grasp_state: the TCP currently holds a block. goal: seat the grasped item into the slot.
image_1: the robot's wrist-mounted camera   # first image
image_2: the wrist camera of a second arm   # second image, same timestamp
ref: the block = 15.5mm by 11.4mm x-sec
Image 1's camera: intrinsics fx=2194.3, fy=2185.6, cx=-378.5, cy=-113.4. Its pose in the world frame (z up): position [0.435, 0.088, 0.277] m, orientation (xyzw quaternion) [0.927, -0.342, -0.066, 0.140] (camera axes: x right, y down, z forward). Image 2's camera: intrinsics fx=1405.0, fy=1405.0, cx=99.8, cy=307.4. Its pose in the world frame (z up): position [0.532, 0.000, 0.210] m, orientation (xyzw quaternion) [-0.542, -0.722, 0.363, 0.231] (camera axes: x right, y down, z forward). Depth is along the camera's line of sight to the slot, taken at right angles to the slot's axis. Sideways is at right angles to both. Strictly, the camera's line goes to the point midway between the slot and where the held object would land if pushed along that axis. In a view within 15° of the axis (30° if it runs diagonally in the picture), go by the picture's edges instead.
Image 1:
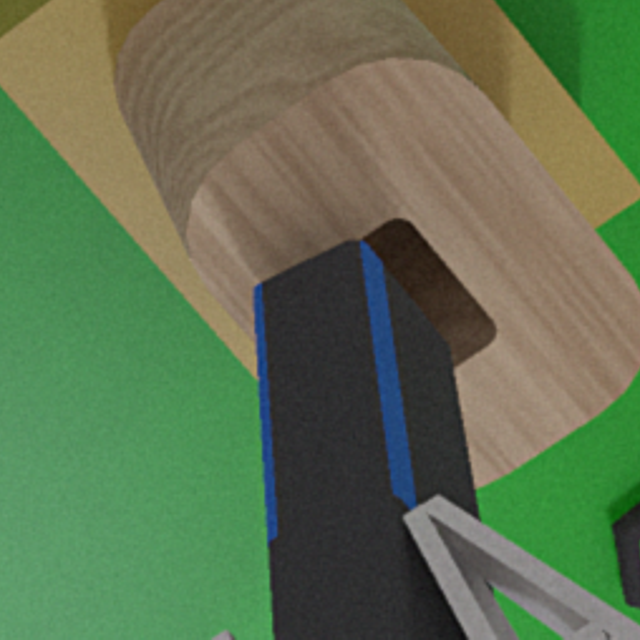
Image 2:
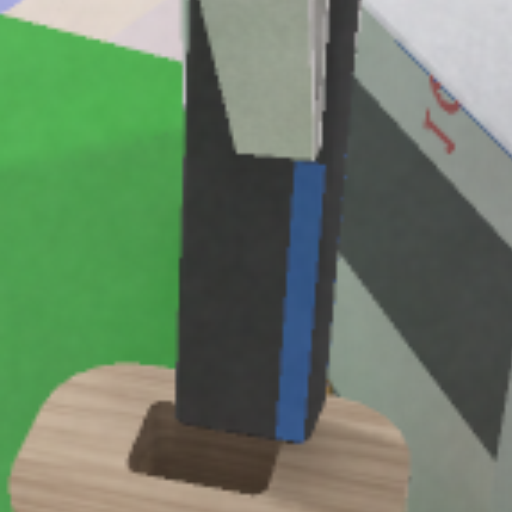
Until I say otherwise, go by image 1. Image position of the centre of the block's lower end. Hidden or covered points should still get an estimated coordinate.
x=350, y=315
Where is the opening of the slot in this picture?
x=397, y=311
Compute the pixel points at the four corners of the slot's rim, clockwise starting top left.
x=289, y=289, x=401, y=210, x=505, y=334, x=392, y=410
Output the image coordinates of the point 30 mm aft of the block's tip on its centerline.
x=379, y=555
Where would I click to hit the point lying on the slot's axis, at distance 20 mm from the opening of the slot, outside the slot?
x=472, y=429
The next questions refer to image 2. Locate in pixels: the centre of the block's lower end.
x=250, y=415
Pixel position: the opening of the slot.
x=206, y=446
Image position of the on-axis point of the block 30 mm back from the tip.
x=265, y=165
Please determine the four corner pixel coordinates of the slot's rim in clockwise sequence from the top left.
x=152, y=398, x=288, y=422, x=264, y=497, x=122, y=470
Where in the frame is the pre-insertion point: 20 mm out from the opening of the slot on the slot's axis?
x=204, y=311
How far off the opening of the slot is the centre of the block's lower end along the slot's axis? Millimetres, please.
3.1 mm
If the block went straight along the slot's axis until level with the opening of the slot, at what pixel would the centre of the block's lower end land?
x=250, y=434
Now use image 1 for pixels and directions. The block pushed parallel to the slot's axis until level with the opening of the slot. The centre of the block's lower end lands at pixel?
x=340, y=298
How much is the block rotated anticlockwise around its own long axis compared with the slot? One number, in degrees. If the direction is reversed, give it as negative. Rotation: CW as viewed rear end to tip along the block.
-0.8
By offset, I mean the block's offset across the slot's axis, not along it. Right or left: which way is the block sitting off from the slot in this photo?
left
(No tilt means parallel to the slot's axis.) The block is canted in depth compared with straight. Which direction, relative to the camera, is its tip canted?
Toward the camera
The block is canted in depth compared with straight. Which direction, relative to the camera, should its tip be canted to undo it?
Away from the camera
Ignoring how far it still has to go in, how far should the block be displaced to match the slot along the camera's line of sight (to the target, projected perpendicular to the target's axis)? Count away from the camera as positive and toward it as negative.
+3.9 mm
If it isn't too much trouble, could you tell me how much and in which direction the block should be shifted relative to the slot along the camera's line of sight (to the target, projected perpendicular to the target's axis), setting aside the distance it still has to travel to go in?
3.9 mm away from the camera
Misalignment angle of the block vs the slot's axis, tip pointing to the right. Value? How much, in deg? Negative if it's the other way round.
14.6
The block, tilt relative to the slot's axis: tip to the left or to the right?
right
